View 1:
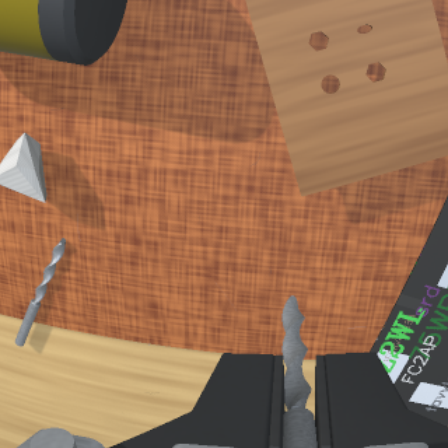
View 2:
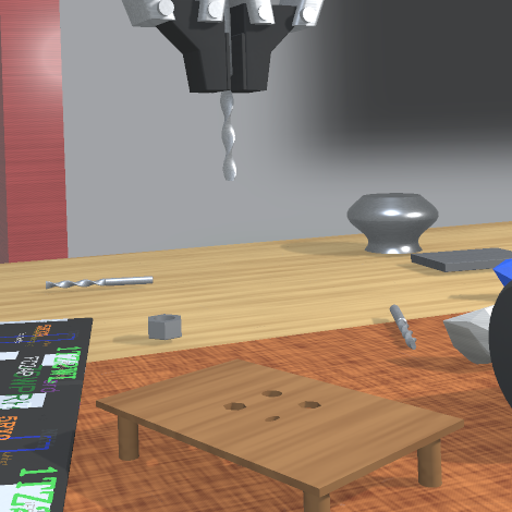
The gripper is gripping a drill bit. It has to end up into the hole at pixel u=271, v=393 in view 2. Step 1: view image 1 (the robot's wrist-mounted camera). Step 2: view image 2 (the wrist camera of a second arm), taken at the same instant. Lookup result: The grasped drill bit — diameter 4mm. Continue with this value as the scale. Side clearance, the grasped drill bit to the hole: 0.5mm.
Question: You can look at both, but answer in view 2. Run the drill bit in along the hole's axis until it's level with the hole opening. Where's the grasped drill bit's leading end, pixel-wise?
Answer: [236, 353]
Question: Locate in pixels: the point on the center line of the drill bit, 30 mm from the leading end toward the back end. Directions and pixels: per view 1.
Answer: [298, 413]
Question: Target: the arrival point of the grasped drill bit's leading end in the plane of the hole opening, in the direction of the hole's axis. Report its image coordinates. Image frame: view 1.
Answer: [291, 215]
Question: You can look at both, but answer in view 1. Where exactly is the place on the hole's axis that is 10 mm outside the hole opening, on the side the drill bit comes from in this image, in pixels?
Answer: [333, 86]
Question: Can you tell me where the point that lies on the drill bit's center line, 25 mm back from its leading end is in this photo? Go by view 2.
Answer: [226, 95]
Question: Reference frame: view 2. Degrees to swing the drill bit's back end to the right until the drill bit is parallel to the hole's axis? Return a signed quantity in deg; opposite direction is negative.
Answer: 0.2
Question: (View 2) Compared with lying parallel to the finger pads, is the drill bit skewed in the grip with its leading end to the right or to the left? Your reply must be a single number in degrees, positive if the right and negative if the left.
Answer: 1.8
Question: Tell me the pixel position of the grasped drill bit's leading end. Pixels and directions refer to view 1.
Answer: [292, 304]
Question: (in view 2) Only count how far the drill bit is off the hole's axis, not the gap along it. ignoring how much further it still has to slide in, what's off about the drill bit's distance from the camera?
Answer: it's too far
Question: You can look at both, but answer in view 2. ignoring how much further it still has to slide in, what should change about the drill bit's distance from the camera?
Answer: make it closer
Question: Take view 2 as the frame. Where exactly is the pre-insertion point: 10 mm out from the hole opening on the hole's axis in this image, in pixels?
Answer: [270, 353]
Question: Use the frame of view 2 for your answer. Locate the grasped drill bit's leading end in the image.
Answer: [230, 180]
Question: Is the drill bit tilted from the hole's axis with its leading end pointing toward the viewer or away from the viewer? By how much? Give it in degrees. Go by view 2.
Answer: Away, 1.4°
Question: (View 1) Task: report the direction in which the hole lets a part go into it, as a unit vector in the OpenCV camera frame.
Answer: [-0.02, -0.19, 0.98]
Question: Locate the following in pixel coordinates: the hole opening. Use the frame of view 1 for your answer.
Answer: [330, 84]
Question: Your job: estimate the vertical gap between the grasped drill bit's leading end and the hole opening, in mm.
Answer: 50.6 mm
